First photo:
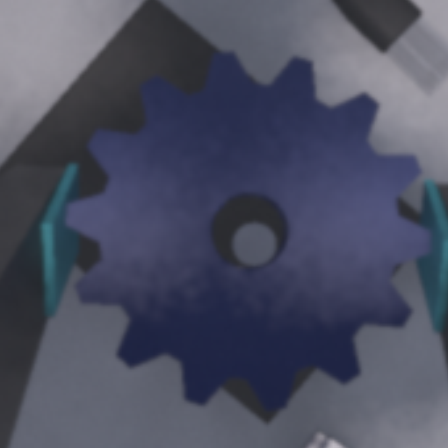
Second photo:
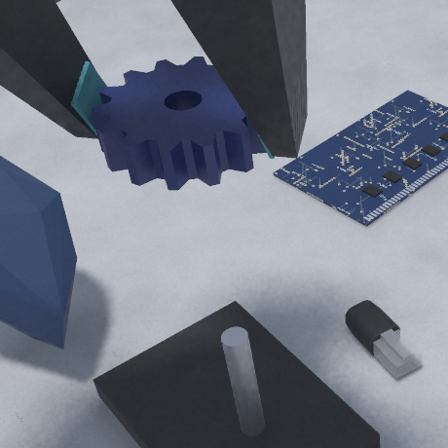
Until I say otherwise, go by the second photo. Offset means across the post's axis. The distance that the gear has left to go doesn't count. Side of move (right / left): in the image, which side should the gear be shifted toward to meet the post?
Right
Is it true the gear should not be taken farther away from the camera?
Yes
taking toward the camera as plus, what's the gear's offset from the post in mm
-2 mm
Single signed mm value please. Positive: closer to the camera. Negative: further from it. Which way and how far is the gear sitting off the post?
-2
